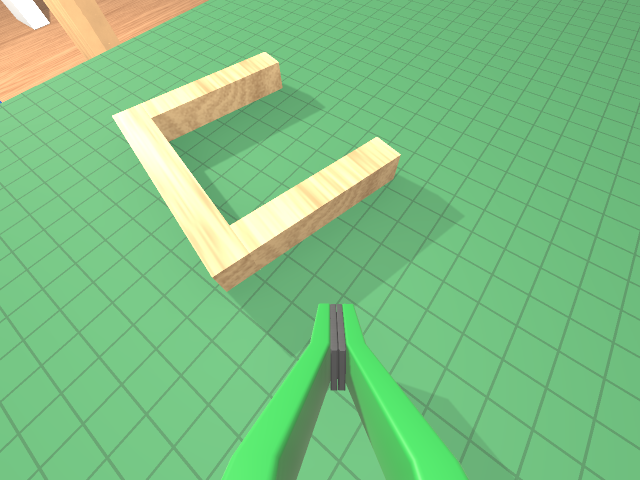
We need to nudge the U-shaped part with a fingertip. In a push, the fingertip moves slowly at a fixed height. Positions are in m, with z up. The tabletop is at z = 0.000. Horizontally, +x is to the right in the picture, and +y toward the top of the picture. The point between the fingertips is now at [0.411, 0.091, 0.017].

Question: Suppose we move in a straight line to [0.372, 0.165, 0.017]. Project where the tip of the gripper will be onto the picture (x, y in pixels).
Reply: [264, 190]

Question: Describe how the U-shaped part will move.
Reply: It slides along with almost no turn.

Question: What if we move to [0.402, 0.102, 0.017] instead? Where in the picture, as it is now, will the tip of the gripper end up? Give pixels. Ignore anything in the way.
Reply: [314, 296]
